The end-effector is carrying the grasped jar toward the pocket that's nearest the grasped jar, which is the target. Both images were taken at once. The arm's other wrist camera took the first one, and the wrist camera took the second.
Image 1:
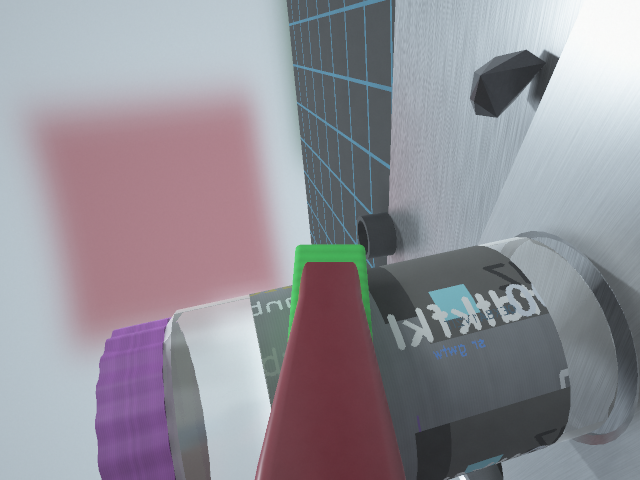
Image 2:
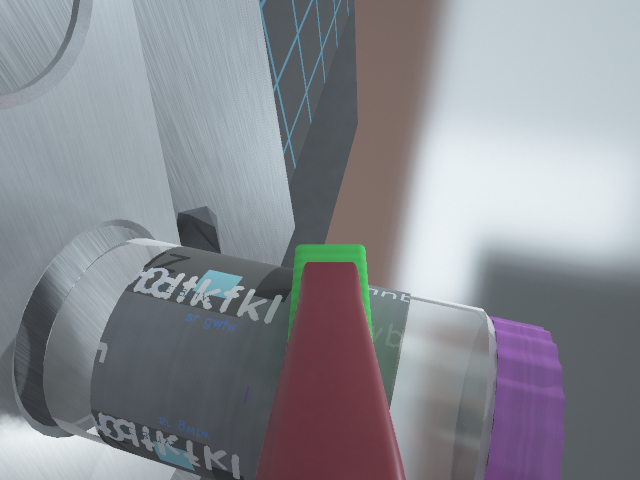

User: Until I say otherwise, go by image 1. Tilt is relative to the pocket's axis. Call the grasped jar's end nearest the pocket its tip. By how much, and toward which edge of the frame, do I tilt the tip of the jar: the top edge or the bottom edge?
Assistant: 2° toward the bottom edge
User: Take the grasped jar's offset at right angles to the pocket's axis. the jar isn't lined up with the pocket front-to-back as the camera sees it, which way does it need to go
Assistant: back, away from the camera
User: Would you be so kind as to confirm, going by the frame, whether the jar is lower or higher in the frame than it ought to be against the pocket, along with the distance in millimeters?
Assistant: Higher, 1.2 mm
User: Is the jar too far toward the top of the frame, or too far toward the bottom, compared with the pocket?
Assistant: Too far toward the top
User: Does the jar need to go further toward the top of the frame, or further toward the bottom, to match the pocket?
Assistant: Further toward the bottom
